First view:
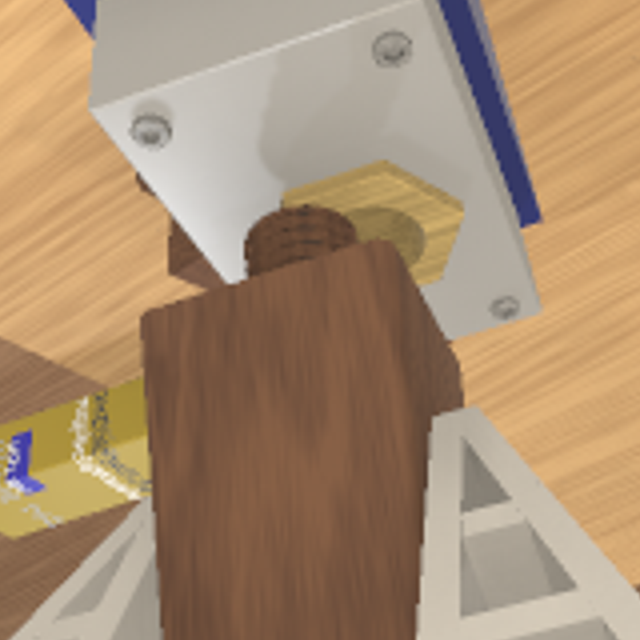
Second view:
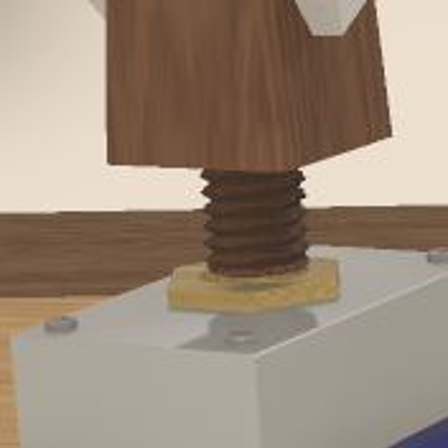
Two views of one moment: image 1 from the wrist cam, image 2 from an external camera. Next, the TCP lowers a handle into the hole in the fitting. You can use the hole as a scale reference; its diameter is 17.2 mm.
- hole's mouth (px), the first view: (367, 247)
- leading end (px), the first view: (301, 241)
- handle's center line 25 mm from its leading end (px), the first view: (315, 395)
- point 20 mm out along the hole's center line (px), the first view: (383, 361)
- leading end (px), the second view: (258, 267)
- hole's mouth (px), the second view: (253, 272)
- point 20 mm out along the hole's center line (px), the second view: (244, 141)
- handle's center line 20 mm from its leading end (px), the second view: (249, 132)
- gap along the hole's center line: 3 mm
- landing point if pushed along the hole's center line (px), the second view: (260, 286)
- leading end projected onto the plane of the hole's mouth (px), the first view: (299, 224)

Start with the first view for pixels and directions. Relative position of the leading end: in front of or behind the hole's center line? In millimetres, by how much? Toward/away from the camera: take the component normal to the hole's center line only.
6 mm in front

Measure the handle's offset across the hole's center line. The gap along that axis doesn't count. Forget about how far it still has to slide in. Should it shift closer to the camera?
No

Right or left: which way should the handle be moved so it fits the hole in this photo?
right

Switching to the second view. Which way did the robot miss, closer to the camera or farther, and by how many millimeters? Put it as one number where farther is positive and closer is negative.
-11 mm

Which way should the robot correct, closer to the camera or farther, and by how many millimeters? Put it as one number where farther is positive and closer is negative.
+11 mm
